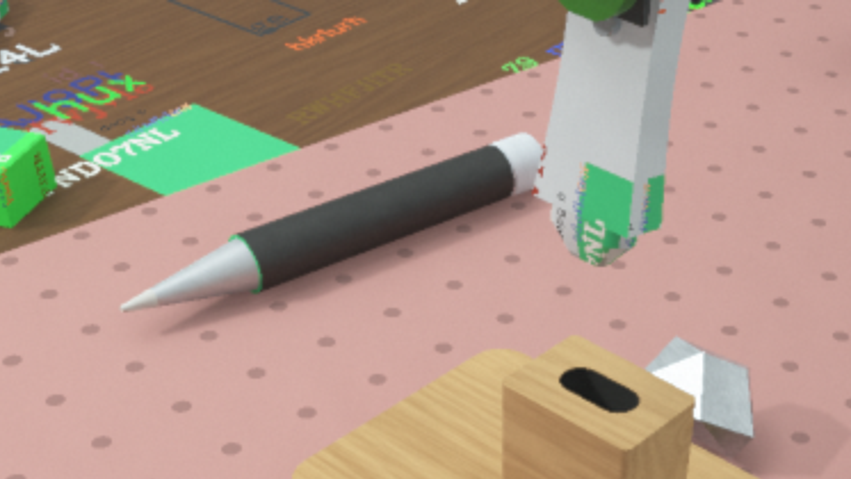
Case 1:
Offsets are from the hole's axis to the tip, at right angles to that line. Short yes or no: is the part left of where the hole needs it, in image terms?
Yes
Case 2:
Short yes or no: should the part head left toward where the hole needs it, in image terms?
No
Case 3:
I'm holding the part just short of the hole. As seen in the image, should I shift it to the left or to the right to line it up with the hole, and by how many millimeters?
To the right, 3.0 mm
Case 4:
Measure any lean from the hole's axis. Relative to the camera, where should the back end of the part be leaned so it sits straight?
Toward the camera
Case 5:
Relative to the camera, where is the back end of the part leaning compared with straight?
Away from the camera
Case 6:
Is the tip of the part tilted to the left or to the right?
The tip is tilted to the left.
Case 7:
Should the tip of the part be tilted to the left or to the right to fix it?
The tip should be tilted to the right.
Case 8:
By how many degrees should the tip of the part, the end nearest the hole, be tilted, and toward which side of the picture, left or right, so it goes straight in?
5° to the right
